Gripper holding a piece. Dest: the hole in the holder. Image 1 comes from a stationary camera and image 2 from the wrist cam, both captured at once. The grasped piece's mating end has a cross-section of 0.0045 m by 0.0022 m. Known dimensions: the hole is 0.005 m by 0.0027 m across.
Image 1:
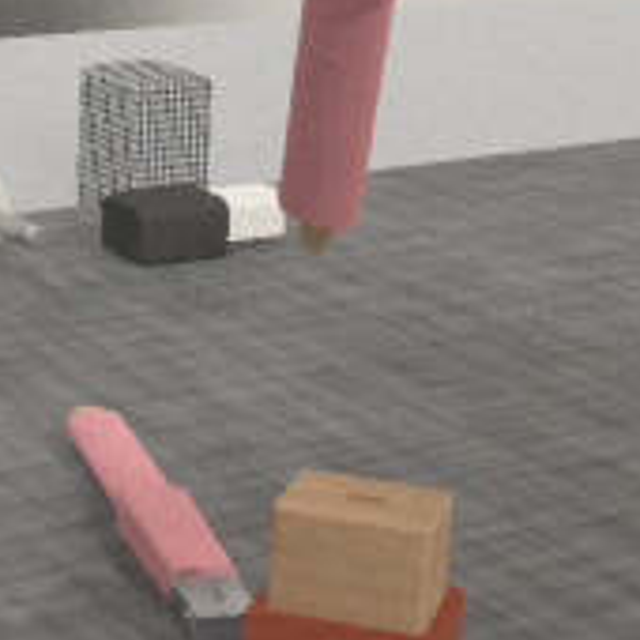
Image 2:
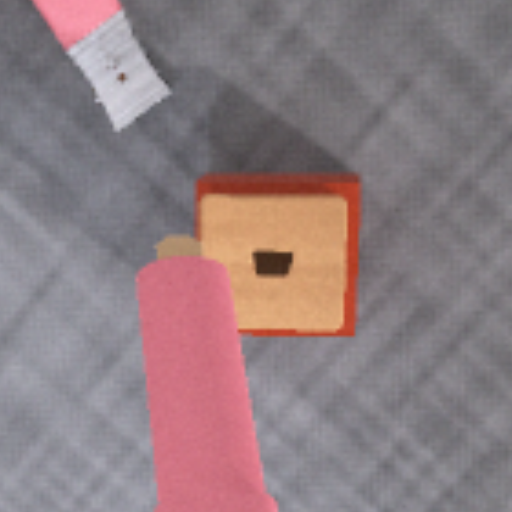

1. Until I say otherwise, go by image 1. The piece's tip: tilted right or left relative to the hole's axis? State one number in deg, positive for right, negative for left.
-3

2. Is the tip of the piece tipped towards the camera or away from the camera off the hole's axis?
away

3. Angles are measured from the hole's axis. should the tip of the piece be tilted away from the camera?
no

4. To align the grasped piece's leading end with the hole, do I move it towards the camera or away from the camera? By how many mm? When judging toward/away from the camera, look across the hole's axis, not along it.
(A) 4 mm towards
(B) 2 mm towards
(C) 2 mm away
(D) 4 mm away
A

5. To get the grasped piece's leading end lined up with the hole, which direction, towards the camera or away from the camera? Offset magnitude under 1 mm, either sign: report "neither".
towards

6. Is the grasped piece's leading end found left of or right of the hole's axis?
left

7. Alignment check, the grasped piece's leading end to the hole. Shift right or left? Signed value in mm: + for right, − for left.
7
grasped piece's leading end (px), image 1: (312, 249)
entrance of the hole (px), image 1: (364, 497)
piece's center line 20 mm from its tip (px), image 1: (331, 115)
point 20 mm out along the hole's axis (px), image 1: (377, 317)
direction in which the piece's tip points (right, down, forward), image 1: [-0.02, 0.75, 0.66]
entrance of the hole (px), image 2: (272, 263)
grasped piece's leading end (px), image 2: (177, 240)
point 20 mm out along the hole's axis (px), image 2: (263, 269)
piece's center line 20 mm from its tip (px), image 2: (195, 372)
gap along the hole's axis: 26 mm
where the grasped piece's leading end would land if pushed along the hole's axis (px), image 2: (202, 237)
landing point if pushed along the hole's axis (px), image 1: (296, 478)

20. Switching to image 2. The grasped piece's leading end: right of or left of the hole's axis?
left

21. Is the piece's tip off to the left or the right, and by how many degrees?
The left, 9°

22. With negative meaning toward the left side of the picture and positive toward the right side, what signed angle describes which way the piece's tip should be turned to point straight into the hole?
+9°

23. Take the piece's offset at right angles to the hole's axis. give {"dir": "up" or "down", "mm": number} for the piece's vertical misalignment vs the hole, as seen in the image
{"dir": "up", "mm": 3}

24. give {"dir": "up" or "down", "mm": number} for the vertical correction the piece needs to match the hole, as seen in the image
{"dir": "down", "mm": 3}
